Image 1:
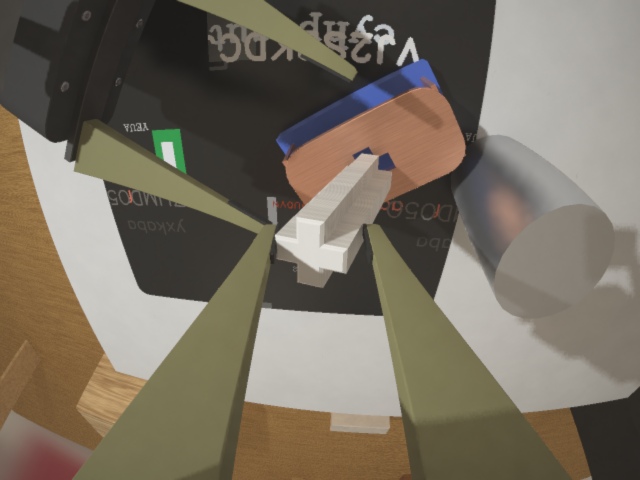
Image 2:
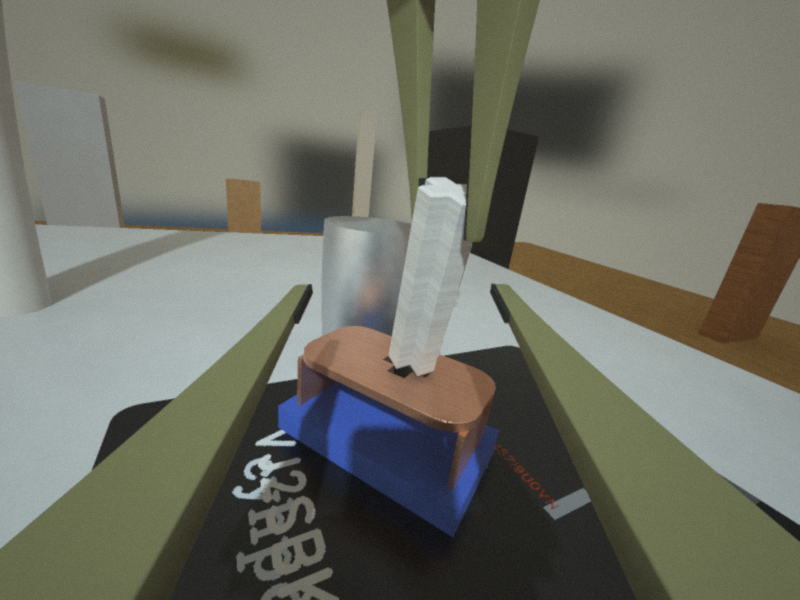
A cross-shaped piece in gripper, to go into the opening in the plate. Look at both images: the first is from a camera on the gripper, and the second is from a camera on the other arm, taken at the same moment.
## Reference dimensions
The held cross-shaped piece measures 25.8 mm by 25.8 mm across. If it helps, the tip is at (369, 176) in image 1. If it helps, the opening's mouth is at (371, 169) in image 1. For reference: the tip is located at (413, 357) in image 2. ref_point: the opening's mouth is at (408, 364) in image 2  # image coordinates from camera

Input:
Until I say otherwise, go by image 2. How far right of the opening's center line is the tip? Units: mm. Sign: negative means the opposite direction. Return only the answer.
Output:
2.2
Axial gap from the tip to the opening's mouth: 4.6 mm
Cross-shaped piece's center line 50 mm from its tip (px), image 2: (431, 281)
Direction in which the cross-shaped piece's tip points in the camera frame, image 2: [-0.14, 0.79, 0.59]
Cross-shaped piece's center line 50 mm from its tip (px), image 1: (345, 208)
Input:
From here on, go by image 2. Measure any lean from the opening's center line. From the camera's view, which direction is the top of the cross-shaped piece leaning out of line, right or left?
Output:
Right
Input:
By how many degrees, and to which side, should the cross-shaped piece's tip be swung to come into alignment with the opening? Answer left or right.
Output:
3.5 degrees, right
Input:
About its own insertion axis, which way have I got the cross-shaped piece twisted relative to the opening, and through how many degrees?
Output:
Clockwise, through 30.5 degrees.
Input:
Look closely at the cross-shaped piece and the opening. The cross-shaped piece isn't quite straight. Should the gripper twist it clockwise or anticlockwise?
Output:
anticlockwise
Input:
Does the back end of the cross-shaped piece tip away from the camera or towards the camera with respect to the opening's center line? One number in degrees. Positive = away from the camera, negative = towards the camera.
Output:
-16.5
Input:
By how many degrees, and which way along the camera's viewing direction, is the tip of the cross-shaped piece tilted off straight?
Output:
16.5° away from the camera
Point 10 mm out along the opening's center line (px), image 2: (410, 348)
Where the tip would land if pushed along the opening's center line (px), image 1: (368, 172)
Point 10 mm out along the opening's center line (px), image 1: (372, 177)
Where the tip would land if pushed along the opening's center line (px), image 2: (412, 365)
